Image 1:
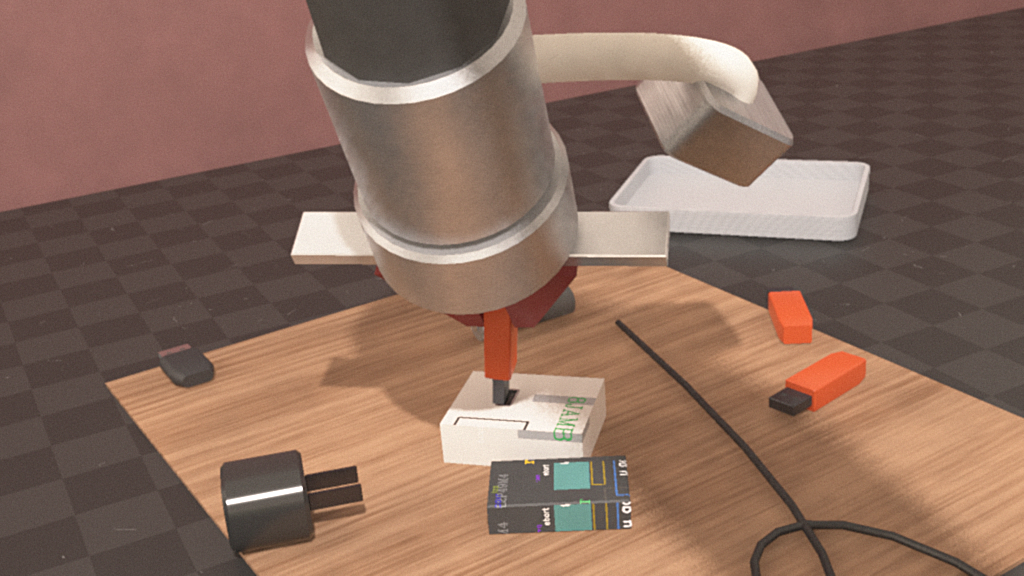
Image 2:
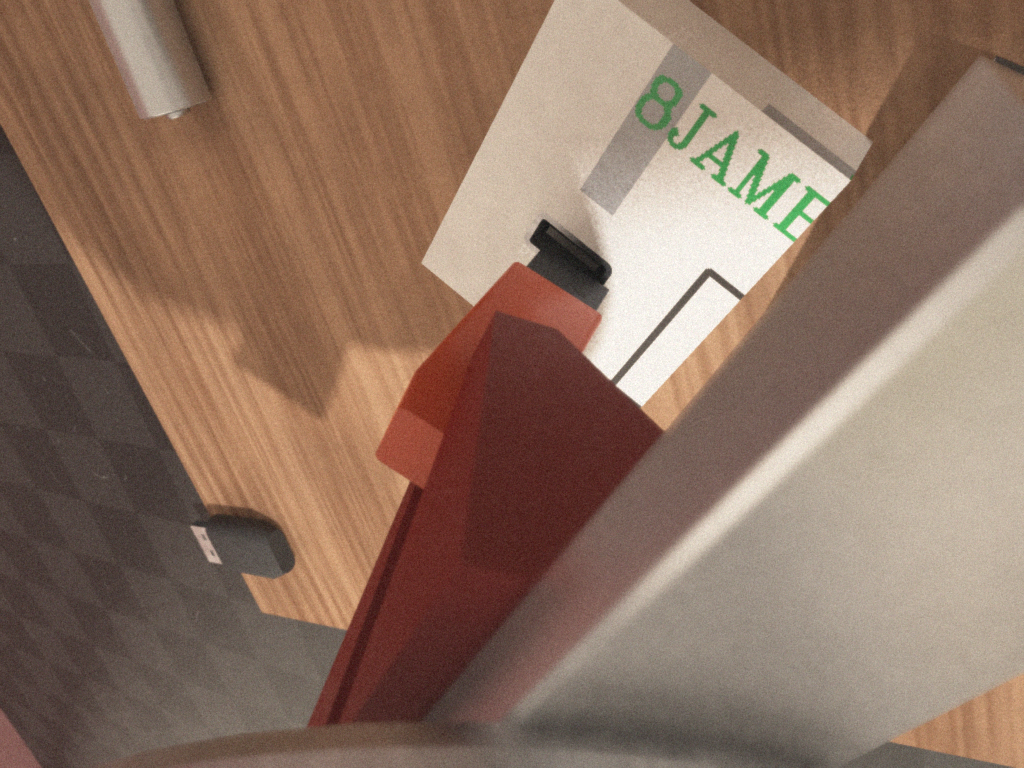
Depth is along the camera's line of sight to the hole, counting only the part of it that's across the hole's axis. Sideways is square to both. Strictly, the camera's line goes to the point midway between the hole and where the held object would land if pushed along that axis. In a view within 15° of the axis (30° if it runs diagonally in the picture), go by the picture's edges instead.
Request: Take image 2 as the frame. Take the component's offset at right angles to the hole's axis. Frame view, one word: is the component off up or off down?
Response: down
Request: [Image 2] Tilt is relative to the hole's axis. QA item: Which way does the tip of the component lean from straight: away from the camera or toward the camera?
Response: The tip leans 6.9° away from the camera.
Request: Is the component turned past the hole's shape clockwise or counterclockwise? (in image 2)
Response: counterclockwise
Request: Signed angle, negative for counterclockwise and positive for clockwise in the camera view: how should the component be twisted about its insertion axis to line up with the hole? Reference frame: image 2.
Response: 3.7°
